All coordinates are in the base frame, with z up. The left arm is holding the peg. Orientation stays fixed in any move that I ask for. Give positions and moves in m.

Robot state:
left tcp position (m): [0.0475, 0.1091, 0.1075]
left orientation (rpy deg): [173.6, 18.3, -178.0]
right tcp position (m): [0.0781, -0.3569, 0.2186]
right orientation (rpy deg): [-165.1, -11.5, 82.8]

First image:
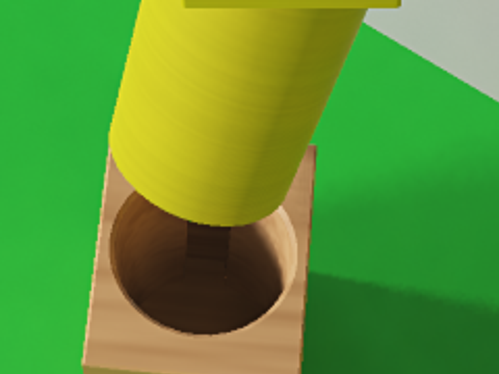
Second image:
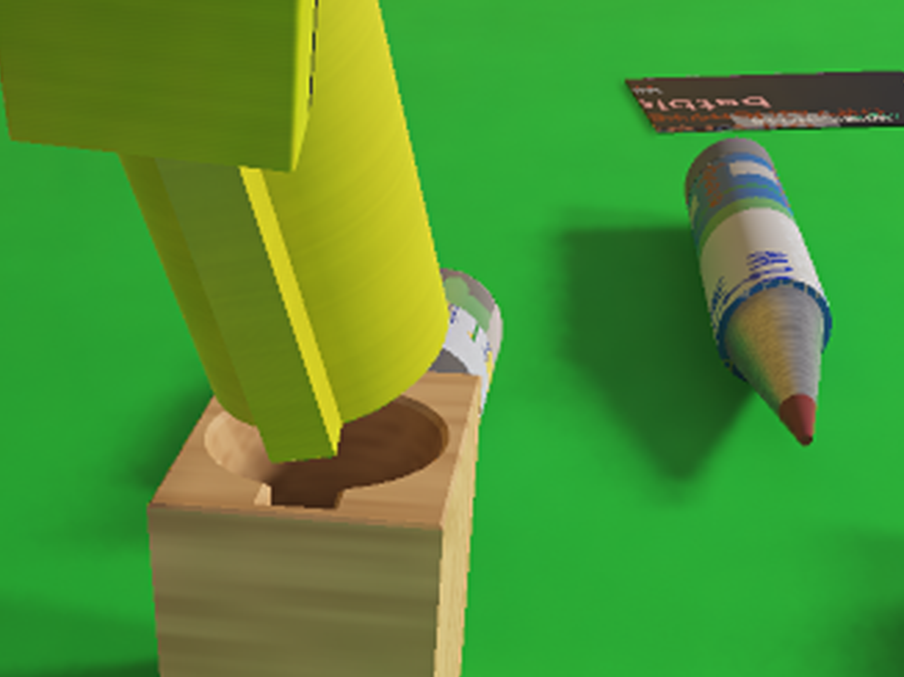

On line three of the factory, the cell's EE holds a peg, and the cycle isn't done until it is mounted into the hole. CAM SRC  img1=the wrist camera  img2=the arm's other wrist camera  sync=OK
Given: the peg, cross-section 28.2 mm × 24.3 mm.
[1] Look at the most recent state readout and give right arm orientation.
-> [-165.1, -11.5, 82.8]
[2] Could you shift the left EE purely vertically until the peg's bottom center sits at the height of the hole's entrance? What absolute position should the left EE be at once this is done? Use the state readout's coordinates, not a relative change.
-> [0.0475, 0.1091, 0.0954]
